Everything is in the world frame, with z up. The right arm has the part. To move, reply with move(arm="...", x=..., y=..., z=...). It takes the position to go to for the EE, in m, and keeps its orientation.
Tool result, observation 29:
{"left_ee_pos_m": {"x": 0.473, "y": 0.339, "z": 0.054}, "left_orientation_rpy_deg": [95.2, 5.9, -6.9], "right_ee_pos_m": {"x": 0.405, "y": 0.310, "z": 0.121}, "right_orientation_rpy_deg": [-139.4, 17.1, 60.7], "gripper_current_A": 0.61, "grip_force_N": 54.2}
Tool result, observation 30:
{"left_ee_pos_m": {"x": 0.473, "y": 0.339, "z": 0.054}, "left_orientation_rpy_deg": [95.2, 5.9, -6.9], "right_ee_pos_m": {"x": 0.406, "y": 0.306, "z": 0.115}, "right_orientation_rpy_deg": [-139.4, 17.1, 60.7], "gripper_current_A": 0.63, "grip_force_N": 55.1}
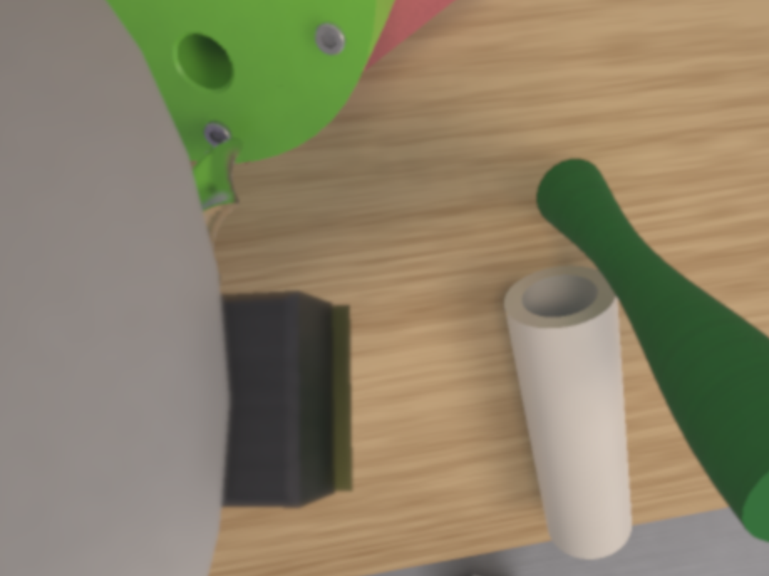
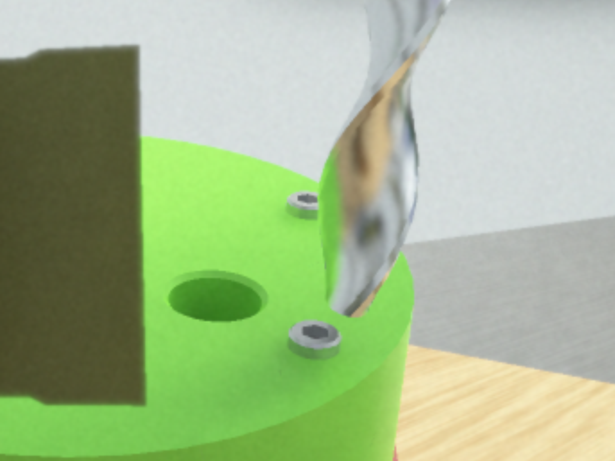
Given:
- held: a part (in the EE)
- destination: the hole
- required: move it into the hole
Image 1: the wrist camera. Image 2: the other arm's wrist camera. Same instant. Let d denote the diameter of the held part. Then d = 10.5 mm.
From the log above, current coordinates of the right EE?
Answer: {"x": 0.406, "y": 0.306, "z": 0.115}

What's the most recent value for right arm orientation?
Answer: [-139.4, 17.1, 60.7]
